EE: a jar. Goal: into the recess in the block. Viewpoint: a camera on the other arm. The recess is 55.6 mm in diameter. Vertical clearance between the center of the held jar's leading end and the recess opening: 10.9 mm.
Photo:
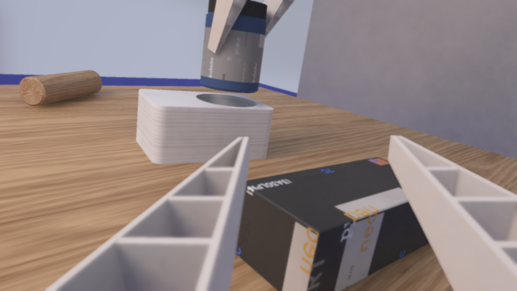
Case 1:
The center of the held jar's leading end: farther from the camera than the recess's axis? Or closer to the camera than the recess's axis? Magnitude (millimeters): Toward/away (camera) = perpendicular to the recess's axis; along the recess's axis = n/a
Hard to tell from this view: probably between 16.0 mm closer and 5.0 mm farther. A closer look or another angle would help.
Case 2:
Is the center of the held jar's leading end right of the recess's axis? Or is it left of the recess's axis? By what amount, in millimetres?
Right, 0.9 mm
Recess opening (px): [226, 100]
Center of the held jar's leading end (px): [229, 88]
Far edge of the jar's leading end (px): [229, 85]
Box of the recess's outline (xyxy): [196, 93, 256, 107]
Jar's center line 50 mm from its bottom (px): [235, 30]
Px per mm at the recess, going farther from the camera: 0.2
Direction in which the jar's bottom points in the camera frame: [-0.13, 0.96, 0.25]
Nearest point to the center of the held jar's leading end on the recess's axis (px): [228, 88]
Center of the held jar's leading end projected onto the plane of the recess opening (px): [227, 100]
